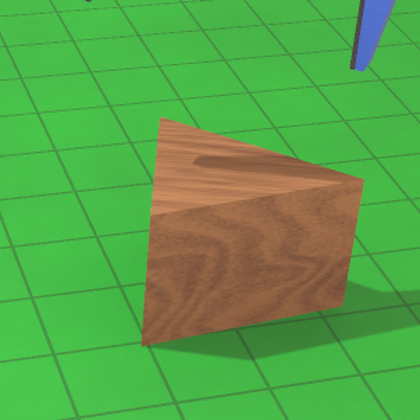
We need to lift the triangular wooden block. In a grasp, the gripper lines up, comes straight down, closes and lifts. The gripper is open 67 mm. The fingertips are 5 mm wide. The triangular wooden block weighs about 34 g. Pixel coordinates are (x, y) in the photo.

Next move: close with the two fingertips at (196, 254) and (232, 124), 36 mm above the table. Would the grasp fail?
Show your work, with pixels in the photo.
Way in: clear.
The fingers overlap it by 5 mm from their tips.
Width at the pads: 37 mm
Once gripped, the pads press on it about 25° from head-on.
Weight: about 34 g
Center of mass: (217, 233), 2 mm horizontally from the middle of where it's gripped
The pads can hold that.
Answer: No
